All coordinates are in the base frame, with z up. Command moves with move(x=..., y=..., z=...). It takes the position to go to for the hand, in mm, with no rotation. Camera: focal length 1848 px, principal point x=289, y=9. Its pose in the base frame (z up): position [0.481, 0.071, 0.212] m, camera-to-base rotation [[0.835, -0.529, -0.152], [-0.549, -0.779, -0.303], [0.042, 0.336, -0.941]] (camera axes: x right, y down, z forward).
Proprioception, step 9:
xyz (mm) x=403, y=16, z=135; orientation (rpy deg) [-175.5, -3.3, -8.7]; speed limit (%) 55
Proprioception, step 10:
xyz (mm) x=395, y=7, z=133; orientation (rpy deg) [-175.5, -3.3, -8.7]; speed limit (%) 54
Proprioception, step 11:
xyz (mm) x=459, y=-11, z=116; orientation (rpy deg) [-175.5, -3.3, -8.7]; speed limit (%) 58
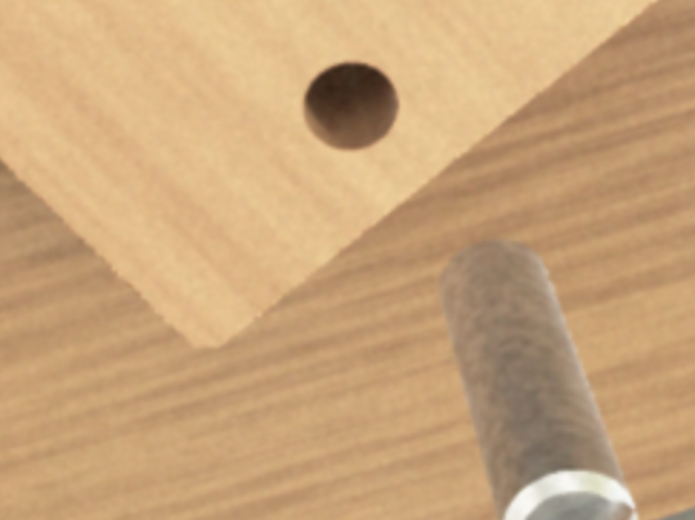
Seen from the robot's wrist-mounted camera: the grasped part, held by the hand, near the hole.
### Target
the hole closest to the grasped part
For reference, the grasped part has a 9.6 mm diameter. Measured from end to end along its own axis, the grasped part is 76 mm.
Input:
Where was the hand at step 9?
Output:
x=403, y=16, z=135
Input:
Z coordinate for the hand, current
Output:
116
